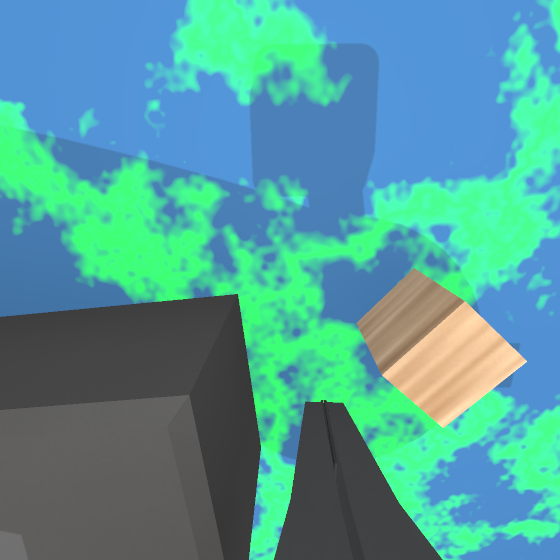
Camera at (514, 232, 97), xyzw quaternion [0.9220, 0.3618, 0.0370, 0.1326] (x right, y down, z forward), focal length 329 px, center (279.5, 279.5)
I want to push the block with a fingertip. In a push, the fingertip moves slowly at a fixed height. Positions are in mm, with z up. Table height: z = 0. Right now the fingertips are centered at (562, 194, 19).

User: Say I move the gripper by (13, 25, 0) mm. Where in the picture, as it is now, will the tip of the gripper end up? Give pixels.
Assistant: (424, 389)

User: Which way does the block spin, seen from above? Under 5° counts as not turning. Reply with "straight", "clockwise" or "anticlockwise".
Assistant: anticlockwise
